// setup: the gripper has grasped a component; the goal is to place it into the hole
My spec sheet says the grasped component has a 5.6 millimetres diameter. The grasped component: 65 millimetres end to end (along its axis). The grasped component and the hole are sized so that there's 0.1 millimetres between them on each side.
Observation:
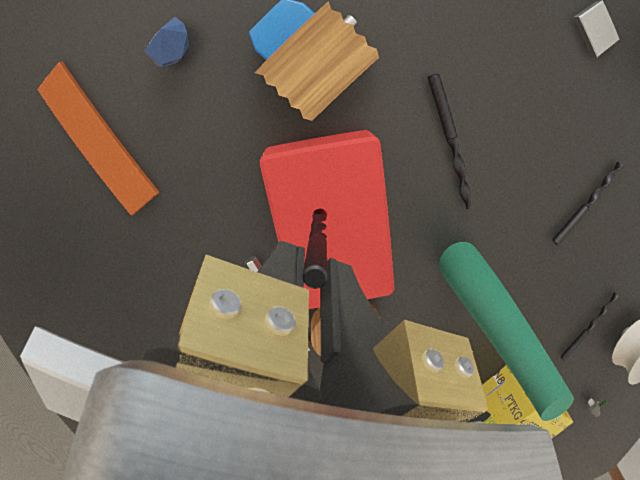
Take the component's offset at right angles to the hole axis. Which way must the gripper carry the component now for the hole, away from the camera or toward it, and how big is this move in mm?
Away from the camera, 1.2 mm.

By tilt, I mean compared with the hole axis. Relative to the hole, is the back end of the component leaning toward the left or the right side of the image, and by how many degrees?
Toward the left side, 2 degrees

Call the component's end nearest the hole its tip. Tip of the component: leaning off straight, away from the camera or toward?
Away
